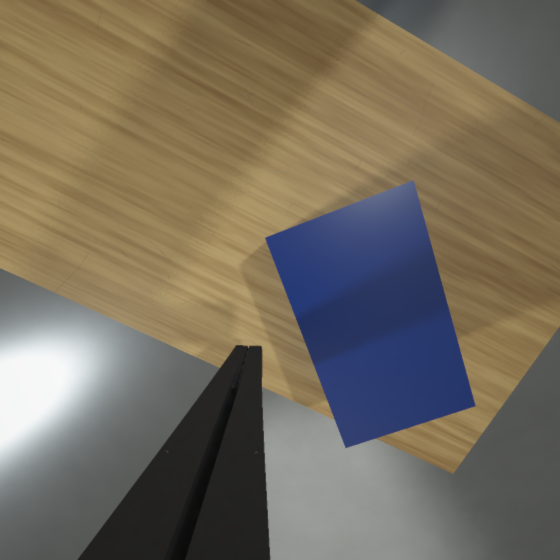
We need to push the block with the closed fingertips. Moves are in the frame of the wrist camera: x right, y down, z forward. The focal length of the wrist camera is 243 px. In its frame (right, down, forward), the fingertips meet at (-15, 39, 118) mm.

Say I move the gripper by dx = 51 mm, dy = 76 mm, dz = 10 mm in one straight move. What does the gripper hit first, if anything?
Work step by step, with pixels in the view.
Path of the gripper's tip: (248, 361) to (347, 500)
Height above the table: 44 mm to 47 mm
Nothing is in the way.
Answer: Nothing

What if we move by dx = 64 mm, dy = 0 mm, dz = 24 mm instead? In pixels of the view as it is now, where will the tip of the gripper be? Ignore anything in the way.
(364, 347)

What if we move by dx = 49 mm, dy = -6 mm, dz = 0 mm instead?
(349, 349)

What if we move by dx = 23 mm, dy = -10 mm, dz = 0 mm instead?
(295, 340)

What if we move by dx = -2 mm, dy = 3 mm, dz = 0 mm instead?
(245, 366)

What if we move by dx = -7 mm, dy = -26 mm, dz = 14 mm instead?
(239, 305)

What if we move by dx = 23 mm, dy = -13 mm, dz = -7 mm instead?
(296, 336)
